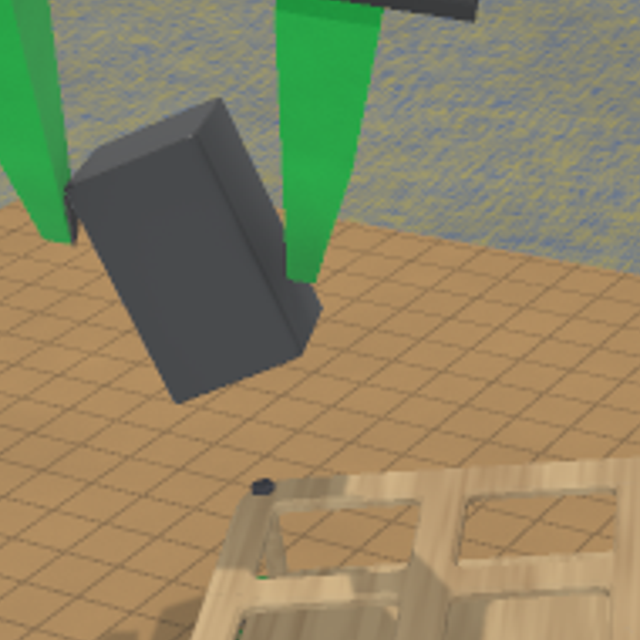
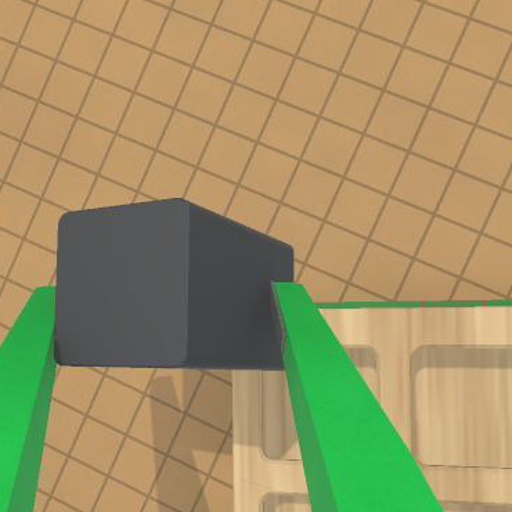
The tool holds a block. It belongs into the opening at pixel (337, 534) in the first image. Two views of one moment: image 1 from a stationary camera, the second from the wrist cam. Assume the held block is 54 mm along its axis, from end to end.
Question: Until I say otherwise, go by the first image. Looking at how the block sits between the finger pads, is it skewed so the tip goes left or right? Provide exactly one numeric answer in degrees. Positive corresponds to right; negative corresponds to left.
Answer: 32

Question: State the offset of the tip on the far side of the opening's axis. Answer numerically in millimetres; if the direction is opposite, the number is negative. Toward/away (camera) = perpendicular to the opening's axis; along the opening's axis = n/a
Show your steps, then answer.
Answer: Tip at x=250, y=356, opening at x=337, y=534
Gap along the axis ≈ 31.9 mm
Pushed straight in, it lands at x=272, y=479
Its miss has a component of 65.1 px away from the camera
Scale that way ≈ 2.0 px/mm
Offset = 65.1 / 2.0 = 32.6 mm
Answer: 32.6

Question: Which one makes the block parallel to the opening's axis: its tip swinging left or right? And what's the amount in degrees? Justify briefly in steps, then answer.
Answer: Tip at x=250, y=356
50 mm back along its center line: x=151, y=158
If it were straight, that would be at x=213, y=147
The difference has a component of 63.8 px left
At about 4.57 px/mm, that's 63.8 / 4.57 = 14.0 mm
Its tail end leans asin(14.0 / 50) = 16° that way, so its tip points right
Answer: left, 16°

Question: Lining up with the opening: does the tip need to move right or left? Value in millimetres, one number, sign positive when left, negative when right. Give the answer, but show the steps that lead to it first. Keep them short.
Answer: Tip at x=250, y=356, opening at x=337, y=534
Gap along the axis ≈ 31.9 mm
Pushed straight in, it lands at x=272, y=479
Its miss has a component of 55.8 px left
Scale that way ≈ 4.35 px/mm
Offset = 55.8 / 4.35 = 12.8 mm
Answer: -12.8

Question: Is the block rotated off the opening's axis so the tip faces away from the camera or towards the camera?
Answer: towards

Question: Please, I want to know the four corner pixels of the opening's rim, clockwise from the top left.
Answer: x=274, y=502, x=421, y=493, x=405, y=568, x=250, y=577

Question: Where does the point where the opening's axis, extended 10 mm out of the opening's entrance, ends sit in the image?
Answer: x=331, y=495

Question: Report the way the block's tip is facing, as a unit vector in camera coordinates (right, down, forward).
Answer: [0.39, 0.83, 0.40]

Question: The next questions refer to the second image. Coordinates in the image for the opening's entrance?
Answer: x=317, y=405

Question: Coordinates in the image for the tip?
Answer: x=236, y=308

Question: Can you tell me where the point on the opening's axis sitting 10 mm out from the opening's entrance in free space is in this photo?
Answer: x=316, y=409

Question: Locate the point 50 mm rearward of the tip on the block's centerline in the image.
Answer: x=128, y=287

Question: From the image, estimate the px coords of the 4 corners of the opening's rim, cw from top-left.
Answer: x=260, y=348, x=376, y=348, x=377, y=464, x=261, y=460

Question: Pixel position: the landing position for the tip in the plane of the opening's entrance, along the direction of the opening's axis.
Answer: x=252, y=310
